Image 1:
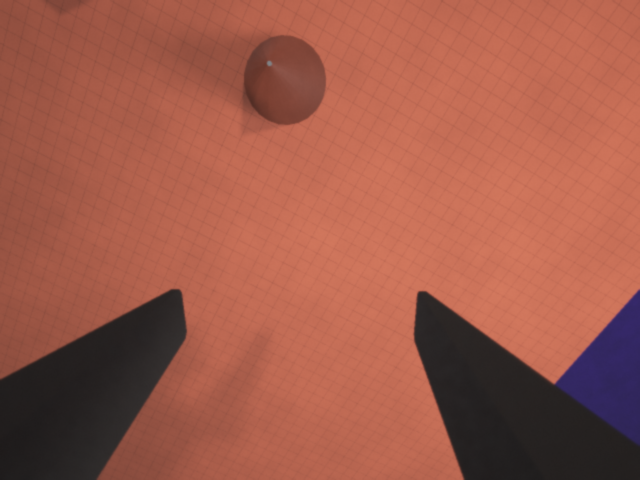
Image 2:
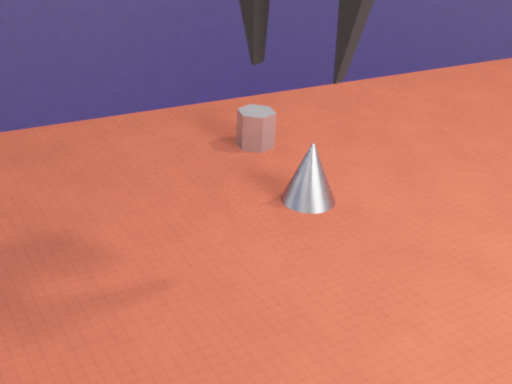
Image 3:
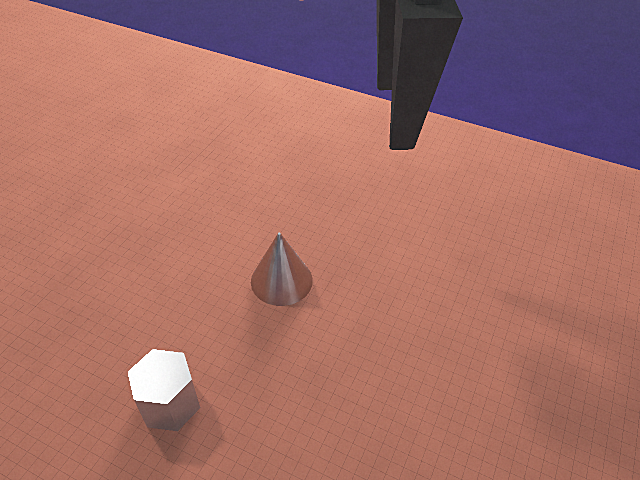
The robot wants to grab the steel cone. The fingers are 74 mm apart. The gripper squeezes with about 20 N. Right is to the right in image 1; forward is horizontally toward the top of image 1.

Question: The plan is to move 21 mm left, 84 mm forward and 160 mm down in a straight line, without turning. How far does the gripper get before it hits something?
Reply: All the way
